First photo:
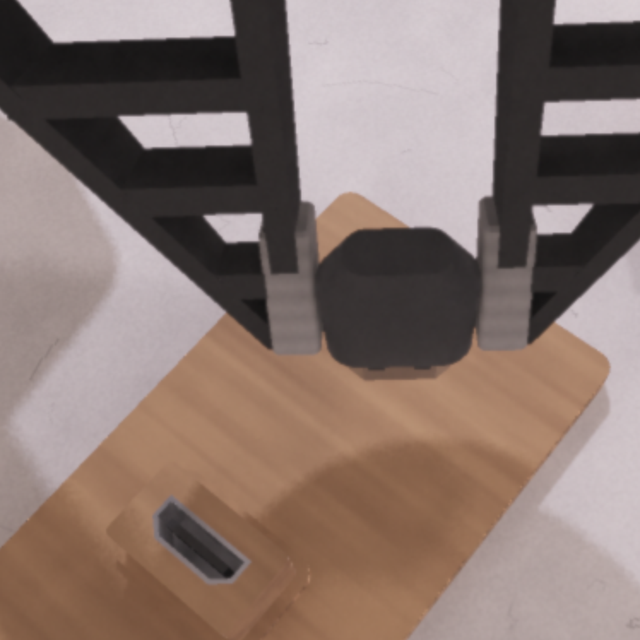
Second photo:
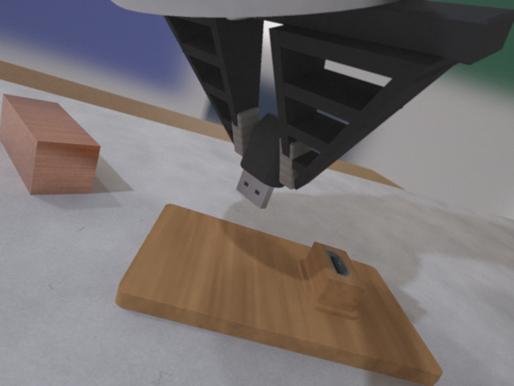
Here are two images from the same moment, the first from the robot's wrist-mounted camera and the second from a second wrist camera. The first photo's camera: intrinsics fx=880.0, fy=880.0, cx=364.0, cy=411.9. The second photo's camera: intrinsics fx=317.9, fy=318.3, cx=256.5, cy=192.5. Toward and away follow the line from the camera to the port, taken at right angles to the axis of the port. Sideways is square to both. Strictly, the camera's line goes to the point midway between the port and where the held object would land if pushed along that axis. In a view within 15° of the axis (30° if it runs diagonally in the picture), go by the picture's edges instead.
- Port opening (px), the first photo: (195, 544)
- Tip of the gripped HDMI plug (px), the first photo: (399, 365)
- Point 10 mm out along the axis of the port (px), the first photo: (178, 526)
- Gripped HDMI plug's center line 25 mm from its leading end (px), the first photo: (397, 272)
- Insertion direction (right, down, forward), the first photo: [0.04, 0.37, 0.93]
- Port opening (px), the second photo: (338, 263)
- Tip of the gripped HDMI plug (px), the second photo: (252, 198)
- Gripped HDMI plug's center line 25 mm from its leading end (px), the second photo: (278, 132)
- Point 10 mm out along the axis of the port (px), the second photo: (350, 239)
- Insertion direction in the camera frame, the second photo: [-0.34, 0.88, 0.33]
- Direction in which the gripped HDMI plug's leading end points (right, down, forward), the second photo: [-0.34, 0.88, 0.33]
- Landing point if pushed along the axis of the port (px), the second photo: (242, 222)
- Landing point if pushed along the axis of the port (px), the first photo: (400, 393)

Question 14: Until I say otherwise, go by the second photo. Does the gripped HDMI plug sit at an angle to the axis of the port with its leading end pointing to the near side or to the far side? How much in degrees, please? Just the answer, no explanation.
0 degrees

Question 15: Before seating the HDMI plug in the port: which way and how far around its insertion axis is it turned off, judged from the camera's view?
counterclockwise 39°
